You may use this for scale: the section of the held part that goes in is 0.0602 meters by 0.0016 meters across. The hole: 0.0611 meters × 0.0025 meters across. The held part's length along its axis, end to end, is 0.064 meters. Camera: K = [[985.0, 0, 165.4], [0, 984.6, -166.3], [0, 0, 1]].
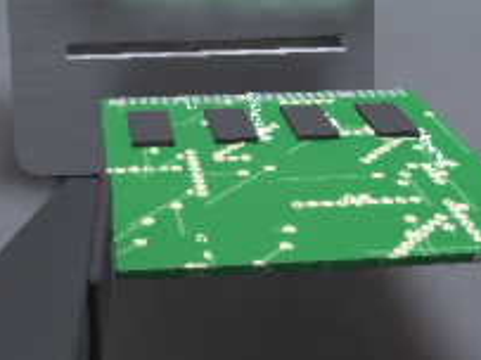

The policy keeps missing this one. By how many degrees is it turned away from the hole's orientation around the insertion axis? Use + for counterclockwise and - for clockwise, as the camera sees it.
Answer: -2.0°
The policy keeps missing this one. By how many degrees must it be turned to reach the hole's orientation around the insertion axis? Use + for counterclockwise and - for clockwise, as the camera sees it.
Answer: 2.0°
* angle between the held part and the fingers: 7.9°
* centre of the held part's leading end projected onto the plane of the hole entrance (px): (245, 44)
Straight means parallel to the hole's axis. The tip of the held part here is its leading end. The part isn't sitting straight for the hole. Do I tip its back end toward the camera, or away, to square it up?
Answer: Away
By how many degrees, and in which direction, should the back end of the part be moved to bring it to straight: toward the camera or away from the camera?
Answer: 3.3°, away from the camera
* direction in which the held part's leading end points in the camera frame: [-0.10, -0.07, 0.99]
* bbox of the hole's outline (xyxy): [68, 37, 342, 56]
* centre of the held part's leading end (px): (257, 97)
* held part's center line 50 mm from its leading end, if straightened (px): (289, 241)
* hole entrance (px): (205, 47)
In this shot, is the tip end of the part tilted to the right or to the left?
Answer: It's tilted to the left.
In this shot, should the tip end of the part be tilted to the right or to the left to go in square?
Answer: It should be tilted to the right.
